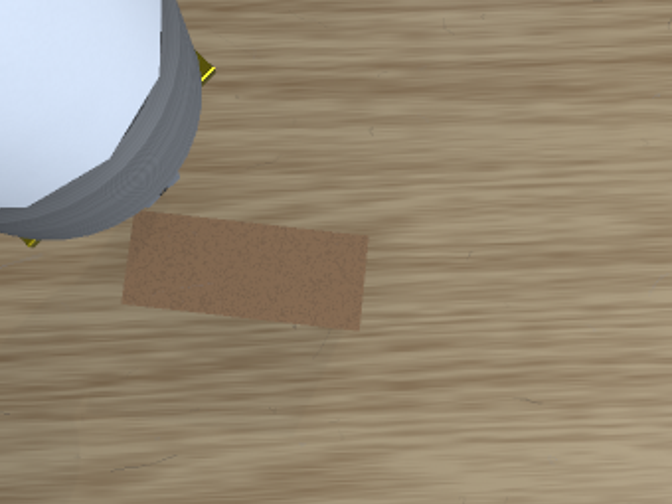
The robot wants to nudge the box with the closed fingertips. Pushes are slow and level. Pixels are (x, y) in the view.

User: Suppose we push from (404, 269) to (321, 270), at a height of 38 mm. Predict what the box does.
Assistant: It slides along with almost no turn.
